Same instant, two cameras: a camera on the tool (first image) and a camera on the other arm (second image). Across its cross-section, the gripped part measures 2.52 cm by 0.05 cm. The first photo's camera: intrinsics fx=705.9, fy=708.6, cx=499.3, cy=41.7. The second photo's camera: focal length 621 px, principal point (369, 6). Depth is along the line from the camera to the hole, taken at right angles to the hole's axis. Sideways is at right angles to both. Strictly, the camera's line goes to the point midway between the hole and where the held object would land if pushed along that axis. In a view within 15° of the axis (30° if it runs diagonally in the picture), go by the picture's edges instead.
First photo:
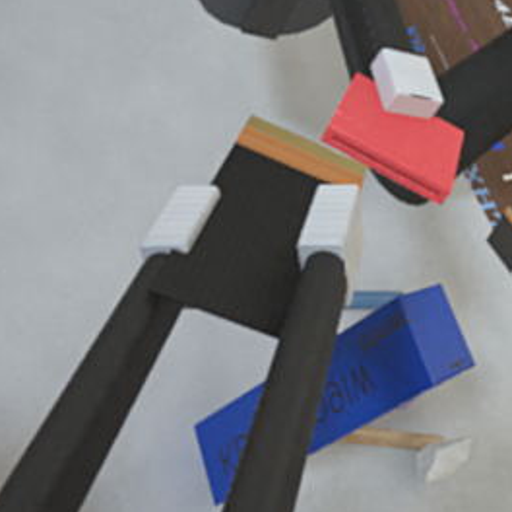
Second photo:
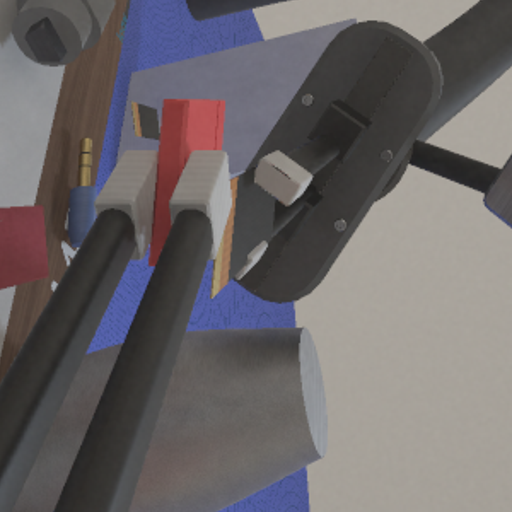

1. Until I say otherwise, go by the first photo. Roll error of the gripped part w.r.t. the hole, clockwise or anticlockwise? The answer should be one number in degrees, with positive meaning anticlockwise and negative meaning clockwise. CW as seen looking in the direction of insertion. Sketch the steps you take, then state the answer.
Across its tip, its midline runs from (253, 116) to (364, 165)
Matched to the hole, that would run from (254, 114) to (363, 167)
So it's rolled about 2° anticlockwise
Final answer: 2

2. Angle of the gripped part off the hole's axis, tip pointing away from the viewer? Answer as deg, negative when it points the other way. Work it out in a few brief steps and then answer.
Tip at (310, 141)
30 mm back along its center line: (268, 241)
If it were straight, that would be at (253, 244)
The difference has a component of 7.8 px toward the viewer
At about 4.59 px/mm, that's 7.8 / 4.59 = 1.7 mm
Its back end leans asin(1.7 / 30) = 3° that way, so its tip points away from the viewer
Final answer: 3

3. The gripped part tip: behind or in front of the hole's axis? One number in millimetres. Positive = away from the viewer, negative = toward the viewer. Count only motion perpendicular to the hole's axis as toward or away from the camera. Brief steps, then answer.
The first photo: tip at (310, 141), hole at (386, 166)
The second photo: tip at (216, 241), hole at (209, 167)
Let g be the gap along the axis, d the offset away from the first photo's camera, and s the offset to the right in the first photo
s ≈ -16.3 mm
In the first photo it looks 0.1 mm out along the axis: 0.61 g + 0.79 d + 0.07 s = 0.1
In the second photo it looks -2.8 mm out along the axis: 0.32 g - 0.84 d + 0.44 s = -2.8
Solving: g = 5.9 mm, d = -3.0 mm
Final answer: -3.0

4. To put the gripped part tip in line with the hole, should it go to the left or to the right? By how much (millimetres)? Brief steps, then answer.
Tip at (310, 141), hole at (386, 166)
Gap along the axis ≈ 5.8 mm
Pushed straight in, it lands at (318, 125)
Its miss has a component of 78.3 px to the left
Scale that way ≈ 4.79 px/mm
Offset = 78.3 / 4.79 = 16.3 mm
Final answer: Right, 16.3 mm

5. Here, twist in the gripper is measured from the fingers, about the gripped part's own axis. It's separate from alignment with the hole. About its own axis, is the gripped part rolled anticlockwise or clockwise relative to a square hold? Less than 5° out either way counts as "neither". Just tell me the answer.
Clockwise
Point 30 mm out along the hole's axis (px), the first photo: (349, 268)
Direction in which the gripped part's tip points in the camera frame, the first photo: [-0.02, -0.41, 0.91]
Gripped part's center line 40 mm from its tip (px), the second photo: (268, 201)
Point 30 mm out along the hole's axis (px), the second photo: (245, 156)
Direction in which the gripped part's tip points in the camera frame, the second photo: [-0.13, -0.09, -0.99]
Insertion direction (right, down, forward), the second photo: [-0.06, -0.15, -0.99]
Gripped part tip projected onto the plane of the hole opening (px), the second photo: (208, 247)

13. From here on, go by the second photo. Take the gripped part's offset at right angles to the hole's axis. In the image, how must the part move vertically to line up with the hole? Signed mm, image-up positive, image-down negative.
+14.9 mm

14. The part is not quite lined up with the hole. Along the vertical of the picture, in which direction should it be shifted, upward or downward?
Upward
